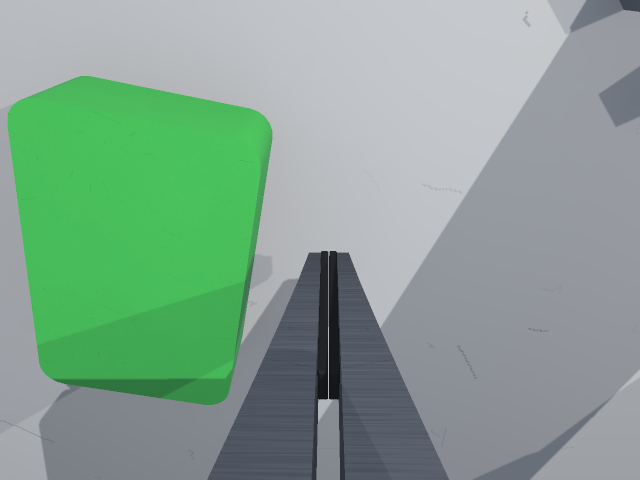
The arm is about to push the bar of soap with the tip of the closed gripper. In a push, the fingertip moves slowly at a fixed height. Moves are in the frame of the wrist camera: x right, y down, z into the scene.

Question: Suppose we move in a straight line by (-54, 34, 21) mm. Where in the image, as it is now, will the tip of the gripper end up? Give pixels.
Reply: (152, 370)

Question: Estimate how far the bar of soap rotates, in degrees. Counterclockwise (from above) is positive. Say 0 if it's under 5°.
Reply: -29
